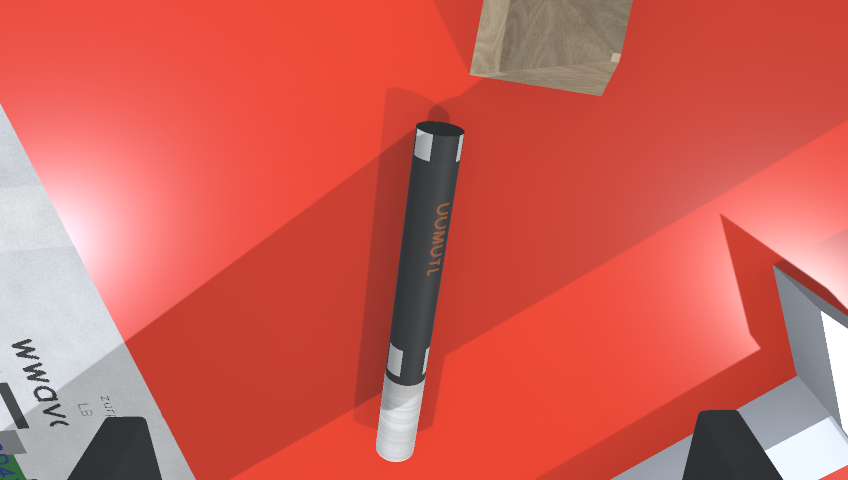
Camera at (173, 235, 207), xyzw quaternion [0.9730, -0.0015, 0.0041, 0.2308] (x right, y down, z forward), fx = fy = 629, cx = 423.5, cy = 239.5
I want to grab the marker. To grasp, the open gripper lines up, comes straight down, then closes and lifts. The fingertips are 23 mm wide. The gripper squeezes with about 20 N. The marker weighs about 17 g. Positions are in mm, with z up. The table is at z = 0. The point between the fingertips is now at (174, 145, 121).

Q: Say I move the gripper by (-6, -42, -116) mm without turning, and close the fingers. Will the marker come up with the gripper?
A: Yes.
